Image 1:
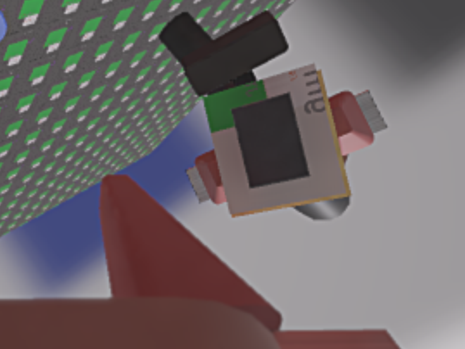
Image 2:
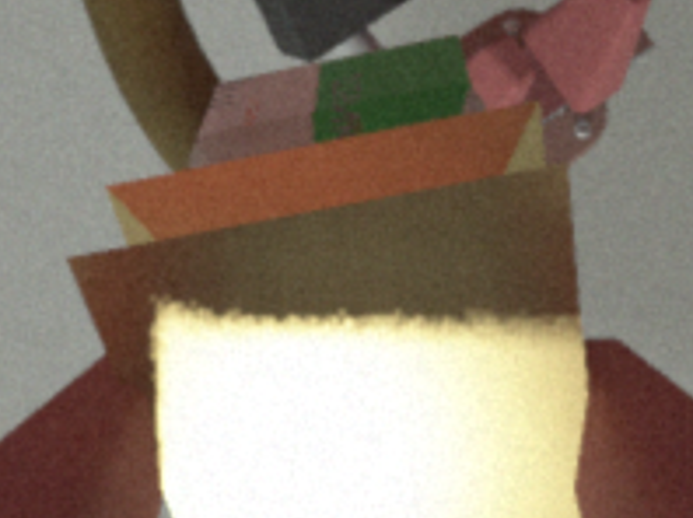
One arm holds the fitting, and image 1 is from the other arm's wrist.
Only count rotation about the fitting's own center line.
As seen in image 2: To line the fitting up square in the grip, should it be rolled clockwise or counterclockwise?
clockwise

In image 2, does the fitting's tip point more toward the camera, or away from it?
away

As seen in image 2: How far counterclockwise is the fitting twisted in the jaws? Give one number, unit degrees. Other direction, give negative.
10.7

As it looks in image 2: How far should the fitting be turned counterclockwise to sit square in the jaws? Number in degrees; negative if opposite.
-10.7

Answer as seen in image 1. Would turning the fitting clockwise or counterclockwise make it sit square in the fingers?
counterclockwise
